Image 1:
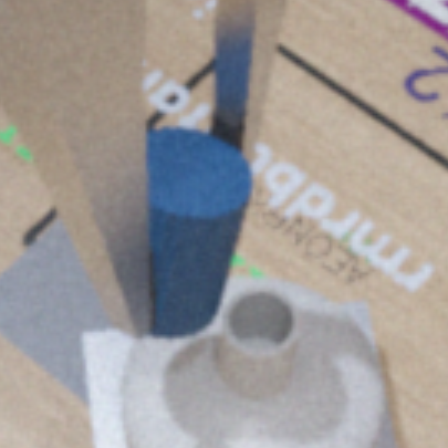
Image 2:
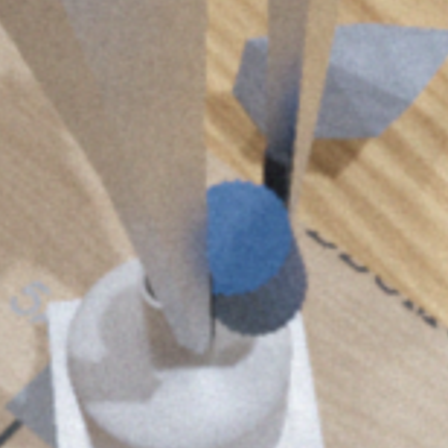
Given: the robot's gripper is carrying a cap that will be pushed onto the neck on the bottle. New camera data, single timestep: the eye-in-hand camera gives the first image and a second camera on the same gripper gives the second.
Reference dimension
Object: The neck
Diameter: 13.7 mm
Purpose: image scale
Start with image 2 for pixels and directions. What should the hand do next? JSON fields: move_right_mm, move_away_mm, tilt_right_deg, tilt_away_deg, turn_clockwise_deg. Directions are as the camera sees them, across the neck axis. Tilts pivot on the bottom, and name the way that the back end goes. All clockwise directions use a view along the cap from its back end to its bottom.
{"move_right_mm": -17.0, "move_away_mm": 4.1, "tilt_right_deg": 10, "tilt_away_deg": 13, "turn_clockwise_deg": 0}
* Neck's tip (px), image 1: (261, 320)
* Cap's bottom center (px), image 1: (162, 294)
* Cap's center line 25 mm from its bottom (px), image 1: (186, 182)
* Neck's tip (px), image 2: (171, 280)
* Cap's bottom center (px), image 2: (256, 286)
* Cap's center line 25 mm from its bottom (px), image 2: (235, 241)
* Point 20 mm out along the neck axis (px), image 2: (164, 221)
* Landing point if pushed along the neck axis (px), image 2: (256, 294)
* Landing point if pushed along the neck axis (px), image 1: (162, 304)
